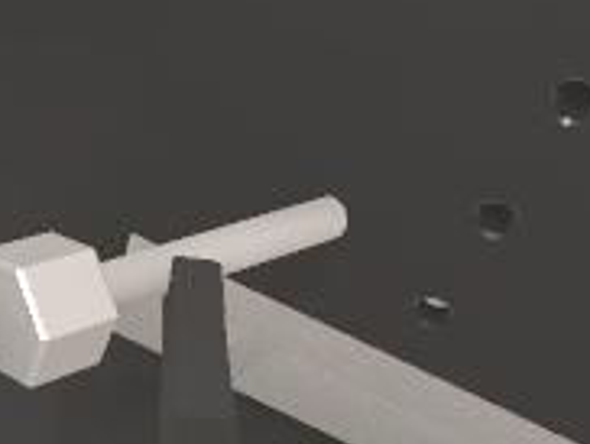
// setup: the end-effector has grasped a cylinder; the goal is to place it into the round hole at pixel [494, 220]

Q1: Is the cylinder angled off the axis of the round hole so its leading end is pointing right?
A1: yes

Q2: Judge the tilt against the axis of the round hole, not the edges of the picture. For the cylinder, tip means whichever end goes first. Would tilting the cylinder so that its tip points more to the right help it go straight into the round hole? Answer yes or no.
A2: no

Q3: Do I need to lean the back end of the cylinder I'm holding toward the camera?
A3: No.

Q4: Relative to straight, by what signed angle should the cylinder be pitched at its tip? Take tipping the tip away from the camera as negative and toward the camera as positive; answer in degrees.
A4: +16.2°

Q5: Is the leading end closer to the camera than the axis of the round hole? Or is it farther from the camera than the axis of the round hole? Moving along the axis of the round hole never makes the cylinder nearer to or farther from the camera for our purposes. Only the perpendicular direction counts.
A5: closer

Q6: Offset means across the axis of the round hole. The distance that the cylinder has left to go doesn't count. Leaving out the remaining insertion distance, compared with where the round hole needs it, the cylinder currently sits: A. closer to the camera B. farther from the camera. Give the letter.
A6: A

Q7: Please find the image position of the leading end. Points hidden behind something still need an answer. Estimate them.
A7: [334, 215]

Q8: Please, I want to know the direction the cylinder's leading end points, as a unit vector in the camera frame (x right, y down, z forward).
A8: [0.73, -0.26, 0.64]

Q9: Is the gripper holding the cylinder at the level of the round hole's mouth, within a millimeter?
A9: no

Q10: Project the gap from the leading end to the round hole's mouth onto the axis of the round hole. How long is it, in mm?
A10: 16.6 mm

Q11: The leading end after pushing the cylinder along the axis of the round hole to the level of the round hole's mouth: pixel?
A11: [364, 149]

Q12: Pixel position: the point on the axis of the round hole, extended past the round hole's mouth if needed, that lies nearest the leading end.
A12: [472, 291]

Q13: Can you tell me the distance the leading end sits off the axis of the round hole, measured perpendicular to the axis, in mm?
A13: 24.1
